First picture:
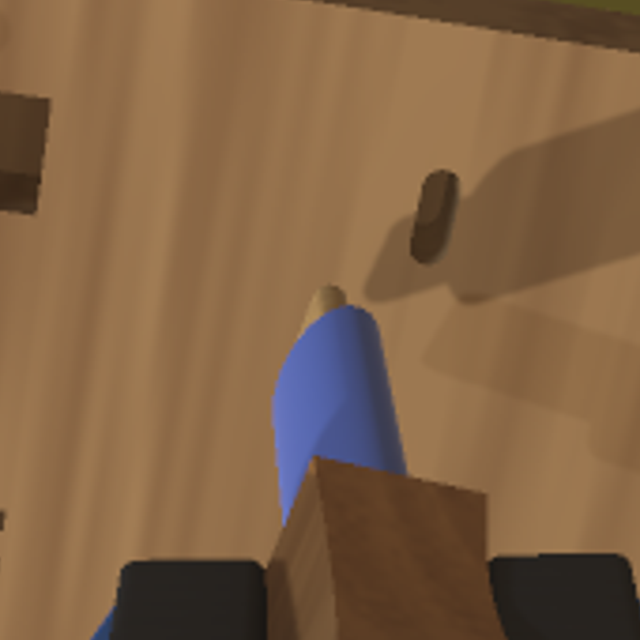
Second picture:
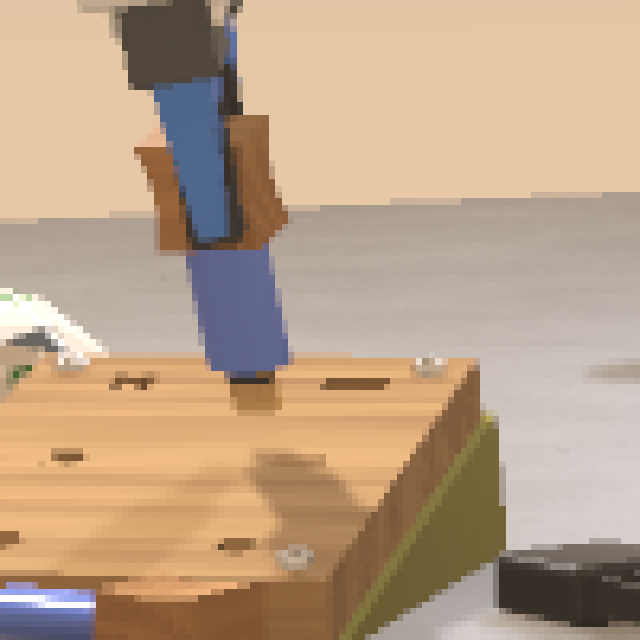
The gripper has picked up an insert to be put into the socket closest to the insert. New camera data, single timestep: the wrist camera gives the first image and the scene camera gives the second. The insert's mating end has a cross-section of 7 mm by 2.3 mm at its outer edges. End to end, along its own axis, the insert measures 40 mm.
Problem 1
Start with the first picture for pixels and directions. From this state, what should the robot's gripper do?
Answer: Swing the insert's tail end 3° to the left and 6° toward the viewer, pivoting on its tip. Roll it 9° anticlockwise, as seen from its tail end. Shift the insert 9 mm to the right and 5 mm toward the viewer. Then push it straight in.
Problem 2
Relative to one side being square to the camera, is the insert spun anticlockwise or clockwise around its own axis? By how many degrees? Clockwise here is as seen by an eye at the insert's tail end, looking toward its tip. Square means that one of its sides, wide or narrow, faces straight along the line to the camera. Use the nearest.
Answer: clockwise, 26°
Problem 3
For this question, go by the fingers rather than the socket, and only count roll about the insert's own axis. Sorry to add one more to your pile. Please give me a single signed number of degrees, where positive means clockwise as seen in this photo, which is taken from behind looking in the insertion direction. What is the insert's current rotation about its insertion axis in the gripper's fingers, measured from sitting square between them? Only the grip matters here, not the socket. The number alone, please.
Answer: 21
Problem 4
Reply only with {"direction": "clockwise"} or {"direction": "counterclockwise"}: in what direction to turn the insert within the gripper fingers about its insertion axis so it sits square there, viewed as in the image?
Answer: {"direction": "counterclockwise"}
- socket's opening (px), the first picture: (435, 217)
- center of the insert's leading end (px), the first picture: (318, 324)
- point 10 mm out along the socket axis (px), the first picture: (447, 284)
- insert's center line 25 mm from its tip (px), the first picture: (355, 577)
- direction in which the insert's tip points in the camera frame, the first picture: [-0.08, -0.42, 0.90]
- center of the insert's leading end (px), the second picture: (258, 408)
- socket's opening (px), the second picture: (299, 461)
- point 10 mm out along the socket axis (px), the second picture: (292, 390)
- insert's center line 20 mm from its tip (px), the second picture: (230, 271)
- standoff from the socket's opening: 5 mm
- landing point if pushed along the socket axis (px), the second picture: (261, 441)
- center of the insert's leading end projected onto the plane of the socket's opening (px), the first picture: (317, 291)
